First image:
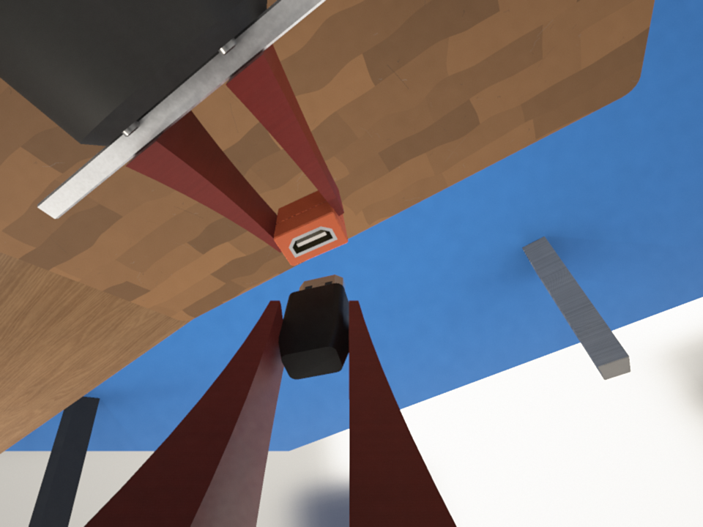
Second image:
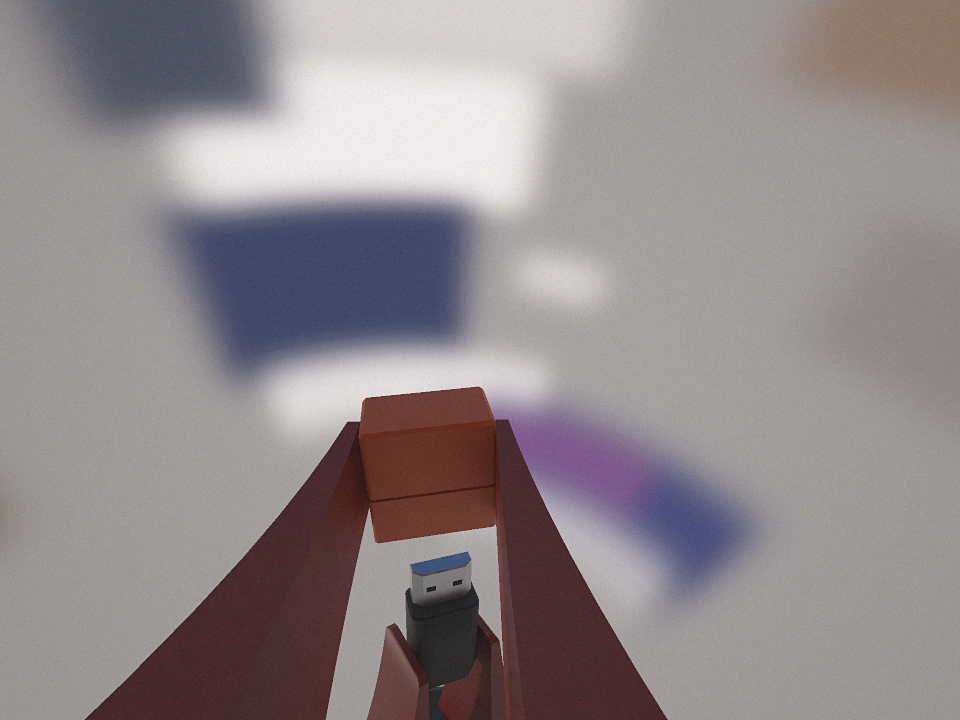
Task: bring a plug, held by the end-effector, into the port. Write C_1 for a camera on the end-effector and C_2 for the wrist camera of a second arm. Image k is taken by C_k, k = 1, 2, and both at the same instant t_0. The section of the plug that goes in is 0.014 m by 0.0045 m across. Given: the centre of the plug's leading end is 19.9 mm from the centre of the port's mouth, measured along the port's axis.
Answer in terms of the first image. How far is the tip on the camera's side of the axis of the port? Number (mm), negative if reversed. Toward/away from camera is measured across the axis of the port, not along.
-3.6
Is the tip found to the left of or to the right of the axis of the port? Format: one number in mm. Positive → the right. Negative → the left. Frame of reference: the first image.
2.7
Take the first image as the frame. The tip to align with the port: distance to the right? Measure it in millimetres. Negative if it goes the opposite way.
-2.7
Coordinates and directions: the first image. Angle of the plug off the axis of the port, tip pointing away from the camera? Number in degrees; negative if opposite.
3.8
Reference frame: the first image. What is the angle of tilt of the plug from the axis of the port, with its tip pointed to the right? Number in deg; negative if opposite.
5.9
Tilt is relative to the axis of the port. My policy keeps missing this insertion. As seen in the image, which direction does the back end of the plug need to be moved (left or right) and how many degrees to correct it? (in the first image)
Right, 5.9 degrees
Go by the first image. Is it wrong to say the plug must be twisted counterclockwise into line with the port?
No
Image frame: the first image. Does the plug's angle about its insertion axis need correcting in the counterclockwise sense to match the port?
Yes.
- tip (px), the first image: (321, 283)
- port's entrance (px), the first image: (311, 240)
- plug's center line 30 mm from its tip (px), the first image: (313, 355)
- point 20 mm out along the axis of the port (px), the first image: (312, 274)
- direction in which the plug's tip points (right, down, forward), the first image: [-0.01, -0.51, 0.86]
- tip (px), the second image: (441, 563)
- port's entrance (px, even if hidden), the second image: (434, 511)
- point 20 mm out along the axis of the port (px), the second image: (439, 580)
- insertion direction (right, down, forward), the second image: [-0.02, -0.91, -0.42]
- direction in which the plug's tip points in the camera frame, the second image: [0.03, -0.95, -0.32]
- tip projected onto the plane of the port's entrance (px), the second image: (436, 495)
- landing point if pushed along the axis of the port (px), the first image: (319, 249)
